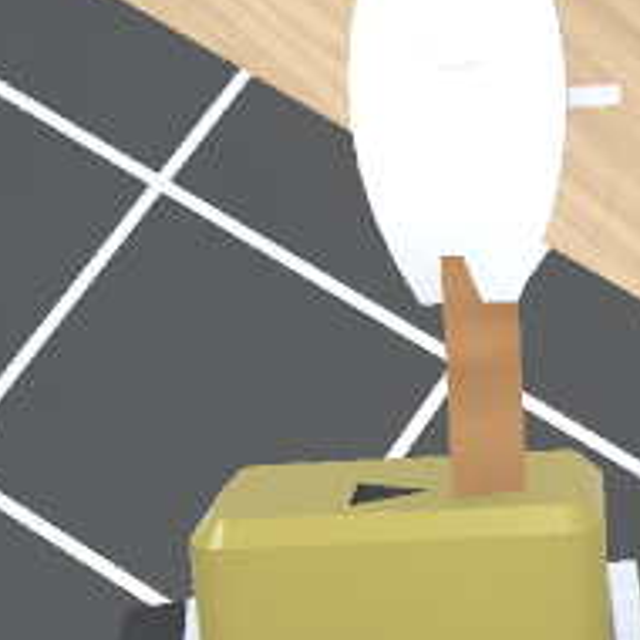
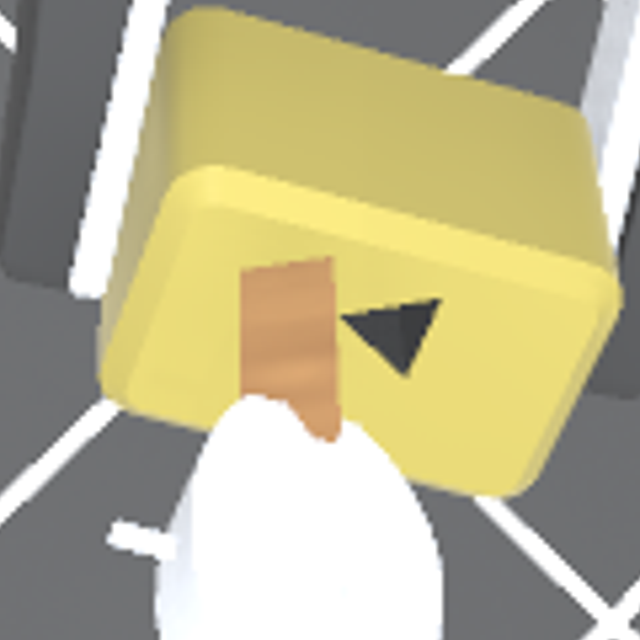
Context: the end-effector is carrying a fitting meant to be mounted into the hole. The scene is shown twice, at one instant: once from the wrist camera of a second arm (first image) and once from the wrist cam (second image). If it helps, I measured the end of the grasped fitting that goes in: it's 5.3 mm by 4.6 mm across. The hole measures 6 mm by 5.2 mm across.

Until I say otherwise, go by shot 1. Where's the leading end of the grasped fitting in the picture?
[479, 490]

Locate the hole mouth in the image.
[379, 492]

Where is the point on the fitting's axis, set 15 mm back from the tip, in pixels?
[468, 258]

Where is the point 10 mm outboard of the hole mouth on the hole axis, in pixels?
[367, 343]

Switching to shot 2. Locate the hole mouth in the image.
[395, 331]

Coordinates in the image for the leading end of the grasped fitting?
[290, 283]

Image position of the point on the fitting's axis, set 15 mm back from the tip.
[295, 457]

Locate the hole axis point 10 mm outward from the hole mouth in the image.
[406, 442]

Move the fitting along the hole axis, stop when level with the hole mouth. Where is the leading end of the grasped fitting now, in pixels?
[290, 281]

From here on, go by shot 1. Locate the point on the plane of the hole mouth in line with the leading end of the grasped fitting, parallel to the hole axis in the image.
[480, 493]

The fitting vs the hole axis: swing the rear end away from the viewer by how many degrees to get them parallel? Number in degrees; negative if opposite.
-1

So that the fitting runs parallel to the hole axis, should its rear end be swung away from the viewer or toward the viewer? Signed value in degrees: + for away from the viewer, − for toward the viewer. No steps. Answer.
-1

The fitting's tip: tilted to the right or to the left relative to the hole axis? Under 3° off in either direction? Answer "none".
none

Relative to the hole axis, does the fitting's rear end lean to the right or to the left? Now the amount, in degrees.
Right, 1°

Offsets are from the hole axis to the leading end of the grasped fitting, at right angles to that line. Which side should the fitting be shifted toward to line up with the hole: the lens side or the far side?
the far side

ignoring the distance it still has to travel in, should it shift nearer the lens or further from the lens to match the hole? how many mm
further from the lens, 2 mm

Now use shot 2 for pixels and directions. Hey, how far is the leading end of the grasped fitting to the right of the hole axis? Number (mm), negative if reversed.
-6

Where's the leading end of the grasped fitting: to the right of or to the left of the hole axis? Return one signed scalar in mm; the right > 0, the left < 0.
-6
